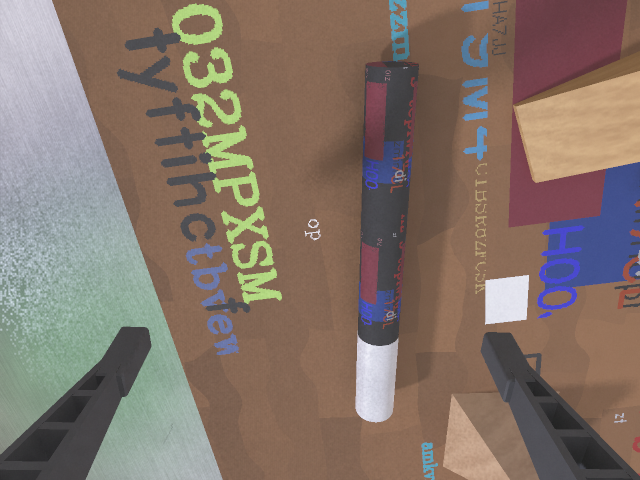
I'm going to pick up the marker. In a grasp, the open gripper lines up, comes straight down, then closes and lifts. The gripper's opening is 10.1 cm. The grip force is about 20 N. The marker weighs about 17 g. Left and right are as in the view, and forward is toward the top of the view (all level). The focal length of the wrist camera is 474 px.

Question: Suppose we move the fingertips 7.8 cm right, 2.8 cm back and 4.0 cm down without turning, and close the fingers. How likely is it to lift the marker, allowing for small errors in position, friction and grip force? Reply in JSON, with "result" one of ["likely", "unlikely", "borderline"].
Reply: {"result": "unlikely"}

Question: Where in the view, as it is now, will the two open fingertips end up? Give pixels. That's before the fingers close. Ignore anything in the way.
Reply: (386, 329) and (633, 333)

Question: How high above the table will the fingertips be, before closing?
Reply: 0.3 cm
